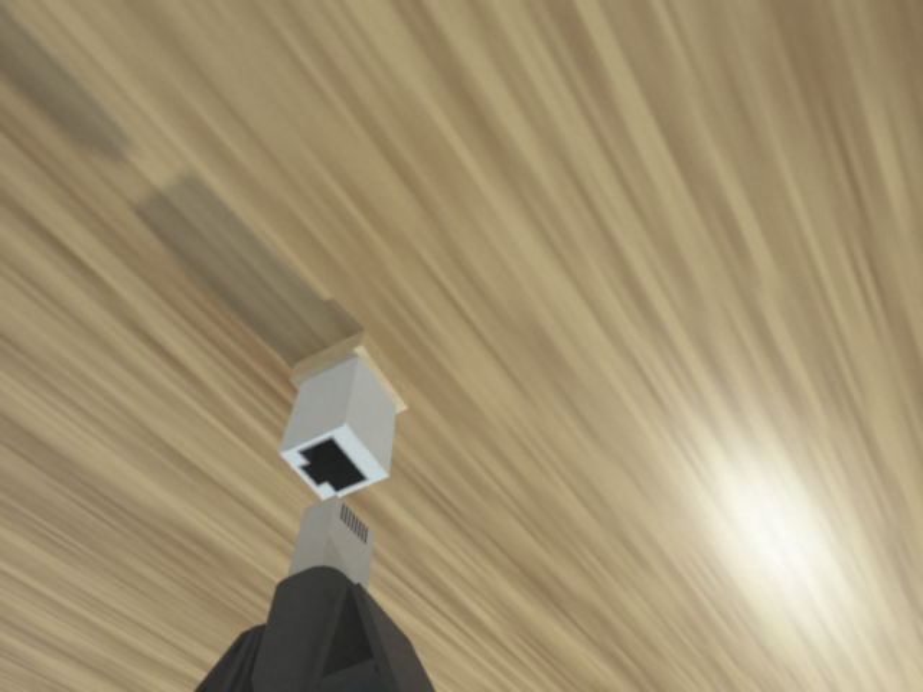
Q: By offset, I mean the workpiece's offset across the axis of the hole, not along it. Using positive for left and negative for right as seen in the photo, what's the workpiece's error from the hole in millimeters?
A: -3.1 mm
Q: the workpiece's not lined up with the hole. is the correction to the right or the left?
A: to the left
